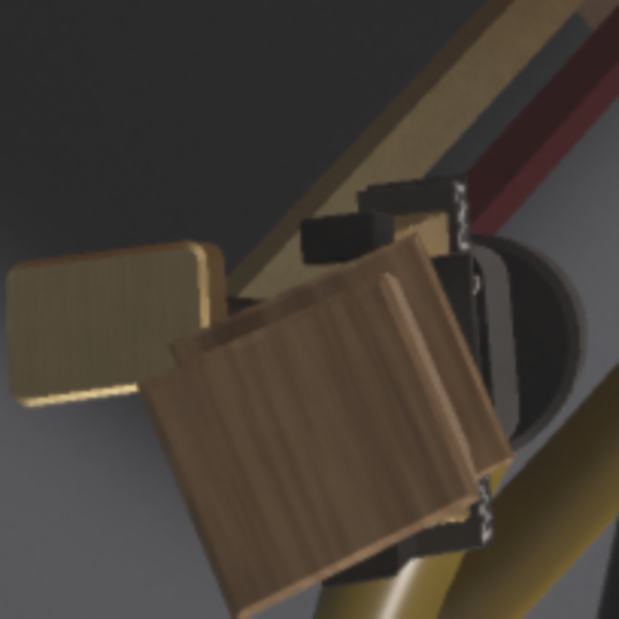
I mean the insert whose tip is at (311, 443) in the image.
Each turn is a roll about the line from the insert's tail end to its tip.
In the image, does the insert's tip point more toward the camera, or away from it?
Toward
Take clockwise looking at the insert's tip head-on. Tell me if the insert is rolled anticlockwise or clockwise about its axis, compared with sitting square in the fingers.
Anticlockwise
